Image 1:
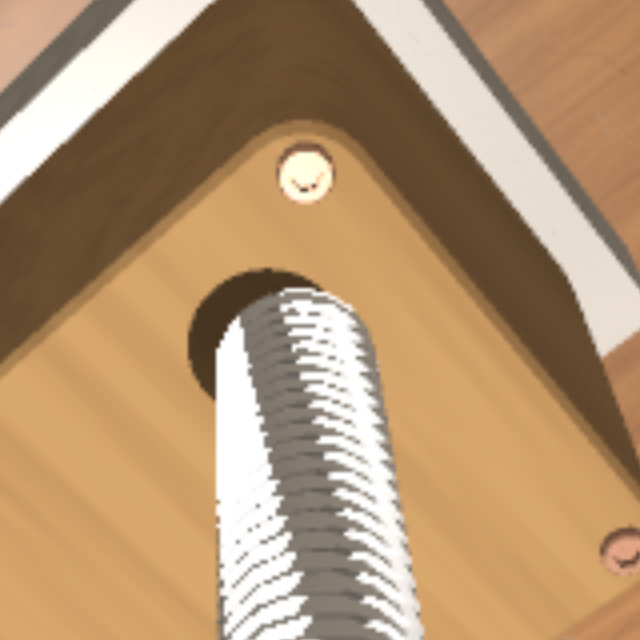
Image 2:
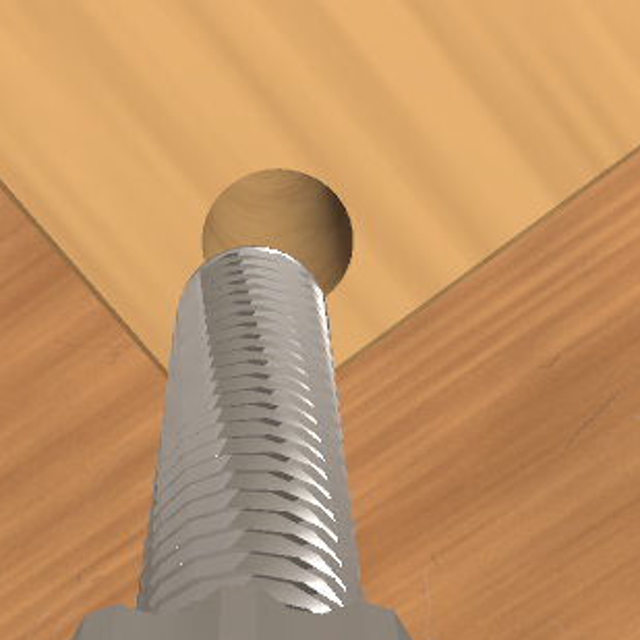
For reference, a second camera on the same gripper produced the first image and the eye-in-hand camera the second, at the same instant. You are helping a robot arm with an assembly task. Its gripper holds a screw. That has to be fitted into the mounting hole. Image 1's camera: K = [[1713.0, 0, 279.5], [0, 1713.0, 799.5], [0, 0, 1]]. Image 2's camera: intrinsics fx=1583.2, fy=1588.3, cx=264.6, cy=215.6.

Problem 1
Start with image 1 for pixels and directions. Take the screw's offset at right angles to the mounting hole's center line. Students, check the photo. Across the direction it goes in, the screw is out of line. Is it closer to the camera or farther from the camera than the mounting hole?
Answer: Closer
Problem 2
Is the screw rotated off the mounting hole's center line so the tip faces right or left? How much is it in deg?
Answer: 0°
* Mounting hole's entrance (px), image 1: (267, 346)
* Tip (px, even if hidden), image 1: (296, 363)
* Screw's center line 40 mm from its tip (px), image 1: (314, 579)
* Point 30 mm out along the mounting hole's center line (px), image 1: (272, 485)
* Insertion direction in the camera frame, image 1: [-0.02, -0.63, 0.78]
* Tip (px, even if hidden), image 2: (252, 314)
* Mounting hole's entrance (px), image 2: (277, 242)
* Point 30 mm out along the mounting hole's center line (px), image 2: (284, 341)
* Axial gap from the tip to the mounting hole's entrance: 12.6 mm
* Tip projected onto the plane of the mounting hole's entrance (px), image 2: (252, 274)
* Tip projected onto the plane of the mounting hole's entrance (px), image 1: (293, 310)
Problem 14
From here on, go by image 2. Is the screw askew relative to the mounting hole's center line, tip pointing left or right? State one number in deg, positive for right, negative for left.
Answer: 0
